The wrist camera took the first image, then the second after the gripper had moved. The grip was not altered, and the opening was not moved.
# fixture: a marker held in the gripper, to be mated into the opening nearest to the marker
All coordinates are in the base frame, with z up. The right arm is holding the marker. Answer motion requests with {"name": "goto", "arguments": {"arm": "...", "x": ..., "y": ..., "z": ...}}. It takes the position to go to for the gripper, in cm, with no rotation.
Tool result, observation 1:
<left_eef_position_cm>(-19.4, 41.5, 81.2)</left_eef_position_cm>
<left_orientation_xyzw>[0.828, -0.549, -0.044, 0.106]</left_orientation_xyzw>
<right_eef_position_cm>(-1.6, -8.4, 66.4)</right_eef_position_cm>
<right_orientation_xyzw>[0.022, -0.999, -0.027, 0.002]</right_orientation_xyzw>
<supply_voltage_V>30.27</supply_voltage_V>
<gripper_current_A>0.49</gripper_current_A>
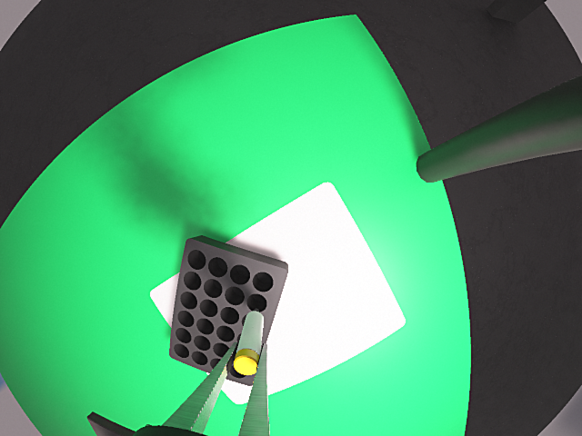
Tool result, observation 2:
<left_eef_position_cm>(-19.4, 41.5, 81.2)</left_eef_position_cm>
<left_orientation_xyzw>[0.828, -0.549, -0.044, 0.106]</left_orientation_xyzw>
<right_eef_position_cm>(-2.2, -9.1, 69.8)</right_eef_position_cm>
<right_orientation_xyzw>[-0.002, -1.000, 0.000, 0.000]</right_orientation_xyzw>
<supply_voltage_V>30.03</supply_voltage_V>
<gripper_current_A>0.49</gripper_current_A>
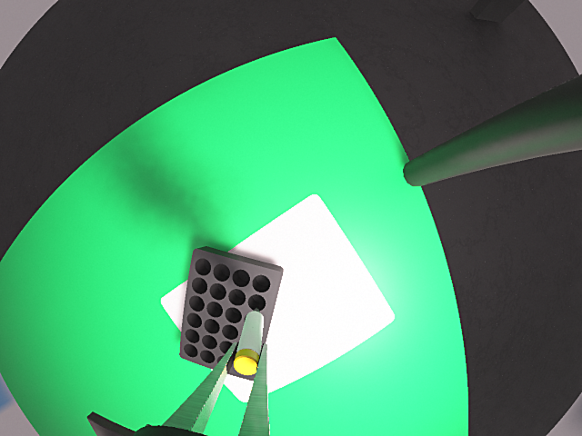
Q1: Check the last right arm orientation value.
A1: [-0.002, -1.000, 0.000, 0.000]

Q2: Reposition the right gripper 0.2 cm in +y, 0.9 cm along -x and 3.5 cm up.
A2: {"name": "goto", "arguments": {"arm": "right", "x": -3.1, "y": -8.9, "z": 73.3}}
